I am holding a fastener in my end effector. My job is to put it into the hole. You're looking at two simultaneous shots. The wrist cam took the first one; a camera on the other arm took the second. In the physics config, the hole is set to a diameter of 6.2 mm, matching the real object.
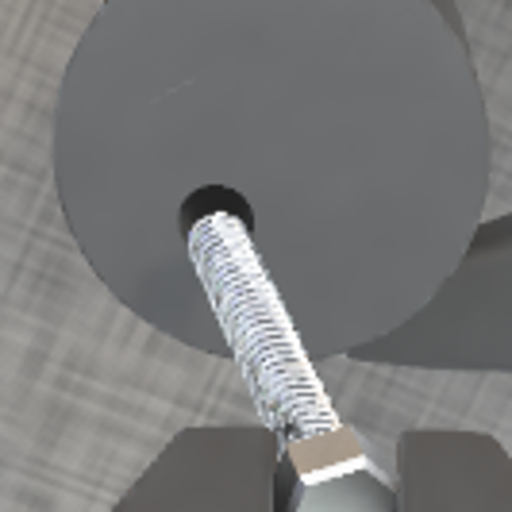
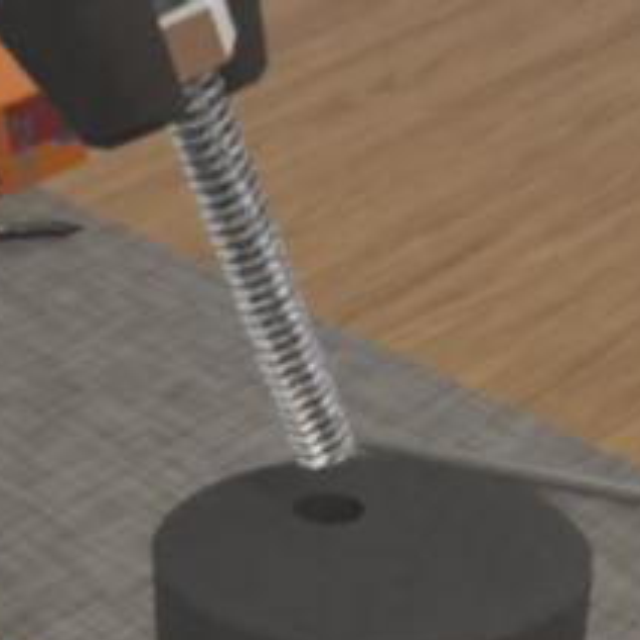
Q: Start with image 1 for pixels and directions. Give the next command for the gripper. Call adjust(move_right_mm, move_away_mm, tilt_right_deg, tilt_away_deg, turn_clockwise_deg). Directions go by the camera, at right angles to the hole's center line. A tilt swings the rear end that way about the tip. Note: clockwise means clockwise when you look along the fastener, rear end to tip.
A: adjust(-0.3, 0.0, -19, -11, 0)
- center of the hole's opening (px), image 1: [216, 221]
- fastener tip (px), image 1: [216, 238]
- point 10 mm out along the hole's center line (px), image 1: [208, 255]
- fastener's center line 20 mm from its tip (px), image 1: [278, 373]
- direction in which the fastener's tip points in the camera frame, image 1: [-0.31, -0.57, 0.76]
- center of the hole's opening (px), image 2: [327, 508]
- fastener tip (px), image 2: [327, 453]
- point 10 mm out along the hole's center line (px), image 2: [329, 393]
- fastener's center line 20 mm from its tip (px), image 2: [244, 234]
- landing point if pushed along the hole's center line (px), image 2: [326, 510]
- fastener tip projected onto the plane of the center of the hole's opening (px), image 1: [220, 222]
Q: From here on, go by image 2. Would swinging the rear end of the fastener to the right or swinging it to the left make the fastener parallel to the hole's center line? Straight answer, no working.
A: right
